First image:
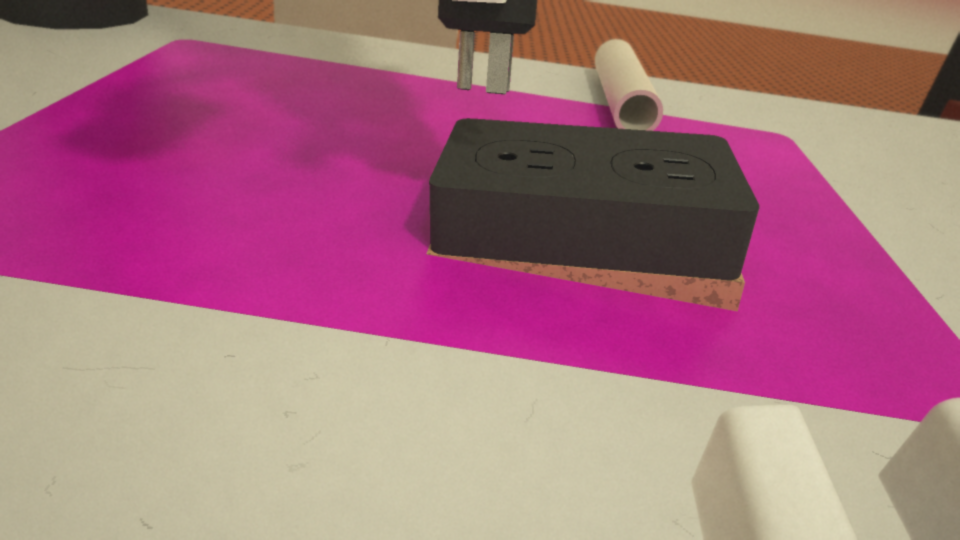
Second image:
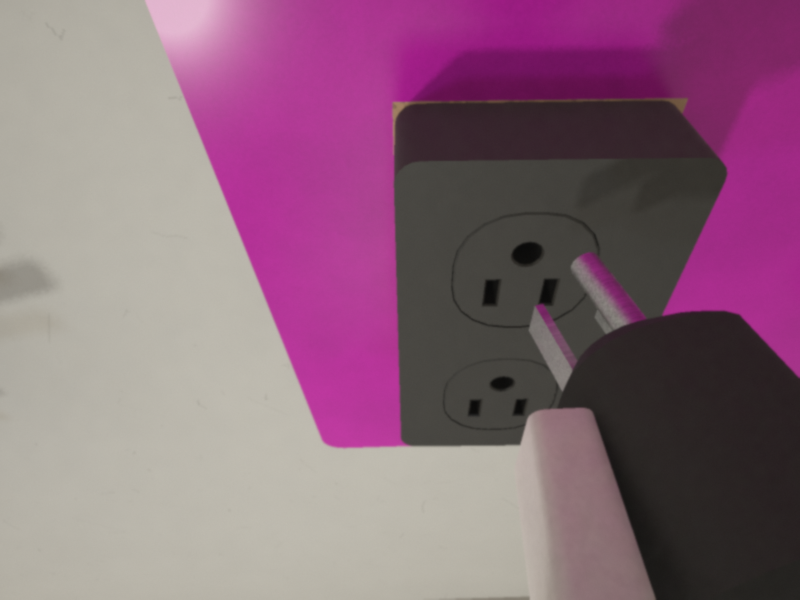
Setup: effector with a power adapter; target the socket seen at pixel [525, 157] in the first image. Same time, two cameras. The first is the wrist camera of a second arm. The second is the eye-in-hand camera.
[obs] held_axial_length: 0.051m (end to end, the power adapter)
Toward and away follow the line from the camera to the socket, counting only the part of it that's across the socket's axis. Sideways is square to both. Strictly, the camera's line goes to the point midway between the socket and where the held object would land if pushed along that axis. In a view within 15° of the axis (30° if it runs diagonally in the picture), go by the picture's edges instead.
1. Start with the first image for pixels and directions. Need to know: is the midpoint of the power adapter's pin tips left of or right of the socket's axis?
left
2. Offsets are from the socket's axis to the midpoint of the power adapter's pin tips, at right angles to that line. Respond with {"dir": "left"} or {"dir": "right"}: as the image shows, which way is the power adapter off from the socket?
{"dir": "left"}
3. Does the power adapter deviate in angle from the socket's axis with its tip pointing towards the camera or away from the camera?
towards
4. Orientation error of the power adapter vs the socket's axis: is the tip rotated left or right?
left
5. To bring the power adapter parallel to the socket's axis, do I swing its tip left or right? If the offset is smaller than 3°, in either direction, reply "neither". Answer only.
neither
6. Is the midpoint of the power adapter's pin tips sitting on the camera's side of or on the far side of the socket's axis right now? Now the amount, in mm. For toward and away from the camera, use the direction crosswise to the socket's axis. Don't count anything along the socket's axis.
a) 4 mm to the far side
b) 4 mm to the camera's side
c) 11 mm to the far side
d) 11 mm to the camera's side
a
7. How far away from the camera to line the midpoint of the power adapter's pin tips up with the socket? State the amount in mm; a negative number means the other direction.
-4
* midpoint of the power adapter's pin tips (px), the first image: (482, 91)
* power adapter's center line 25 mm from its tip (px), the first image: (487, 7)
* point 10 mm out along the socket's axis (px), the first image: (527, 128)
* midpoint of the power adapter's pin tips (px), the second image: (575, 288)
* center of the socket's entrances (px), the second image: (523, 275)
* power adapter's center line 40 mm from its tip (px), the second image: (733, 520)
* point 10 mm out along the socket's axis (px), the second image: (531, 308)
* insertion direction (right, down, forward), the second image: [-0.01, -0.70, 0.72]
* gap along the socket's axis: 20 mm
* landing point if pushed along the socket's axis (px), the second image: (550, 217)
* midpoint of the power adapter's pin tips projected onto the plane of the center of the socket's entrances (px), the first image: (480, 150)
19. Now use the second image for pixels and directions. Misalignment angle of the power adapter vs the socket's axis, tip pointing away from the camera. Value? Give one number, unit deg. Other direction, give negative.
-6
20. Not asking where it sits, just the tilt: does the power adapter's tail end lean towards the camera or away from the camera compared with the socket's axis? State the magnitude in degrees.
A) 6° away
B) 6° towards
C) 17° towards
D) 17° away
A
